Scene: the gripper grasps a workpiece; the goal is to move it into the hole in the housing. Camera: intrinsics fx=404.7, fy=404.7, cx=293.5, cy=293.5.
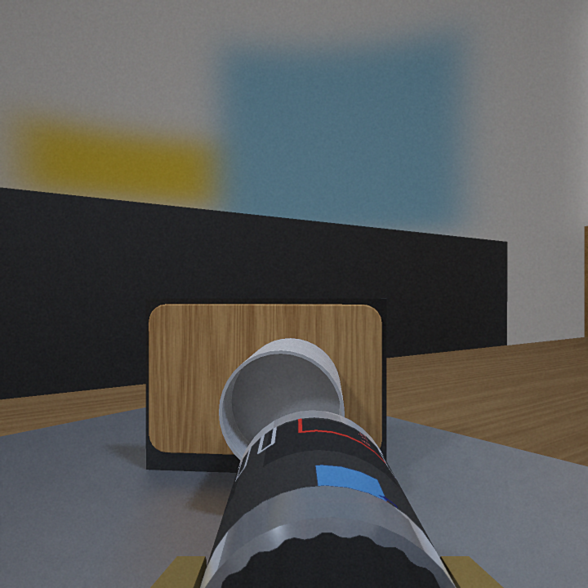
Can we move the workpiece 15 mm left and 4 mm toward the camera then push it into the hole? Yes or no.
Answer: No. Swing the workpiece's rear end 4.4° left, pivoting on its leading end. Then make that move, and push it straight in.
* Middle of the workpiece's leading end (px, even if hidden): [312, 483]
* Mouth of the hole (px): [281, 413]
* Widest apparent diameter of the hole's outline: 121 px
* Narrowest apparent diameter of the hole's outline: 117 px
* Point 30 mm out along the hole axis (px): [271, 440]
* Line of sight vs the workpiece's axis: 25.2°
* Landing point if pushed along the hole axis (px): [316, 432]
